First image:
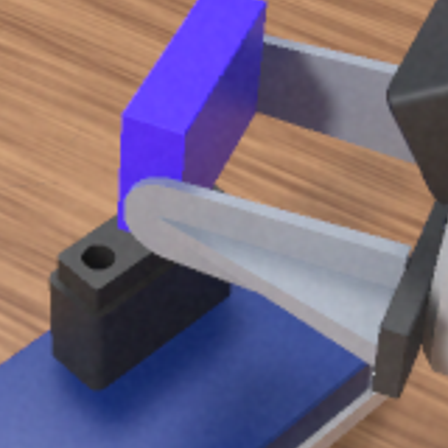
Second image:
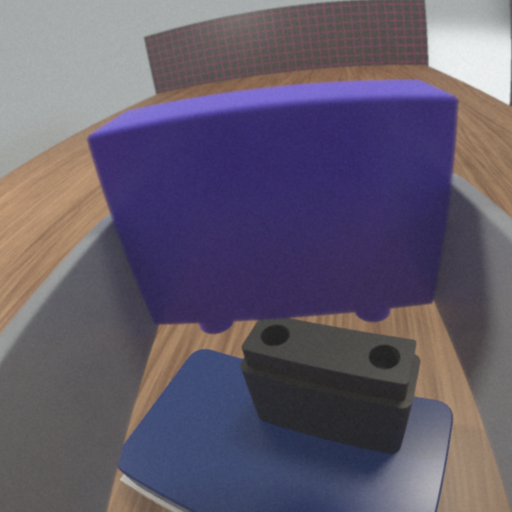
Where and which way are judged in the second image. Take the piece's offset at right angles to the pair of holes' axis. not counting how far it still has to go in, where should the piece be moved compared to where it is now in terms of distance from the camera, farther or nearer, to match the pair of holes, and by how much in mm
farther, 13 mm

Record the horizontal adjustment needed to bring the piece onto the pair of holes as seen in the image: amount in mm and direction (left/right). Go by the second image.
7 mm right

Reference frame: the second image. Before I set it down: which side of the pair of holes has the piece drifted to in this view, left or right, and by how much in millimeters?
Left, 7 millimeters

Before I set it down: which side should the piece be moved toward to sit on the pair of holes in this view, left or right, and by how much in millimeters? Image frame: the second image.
Right, 7 millimeters

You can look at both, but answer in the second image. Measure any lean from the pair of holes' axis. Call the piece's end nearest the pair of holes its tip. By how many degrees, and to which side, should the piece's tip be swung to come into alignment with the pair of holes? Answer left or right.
2 degrees, right

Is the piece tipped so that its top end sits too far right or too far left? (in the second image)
right

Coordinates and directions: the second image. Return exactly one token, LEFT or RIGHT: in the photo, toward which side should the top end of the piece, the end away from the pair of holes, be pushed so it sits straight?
LEFT

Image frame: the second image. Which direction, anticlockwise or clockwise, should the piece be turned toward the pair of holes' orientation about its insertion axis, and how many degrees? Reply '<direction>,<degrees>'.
clockwise,23

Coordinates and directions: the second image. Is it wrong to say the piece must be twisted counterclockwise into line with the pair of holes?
Yes
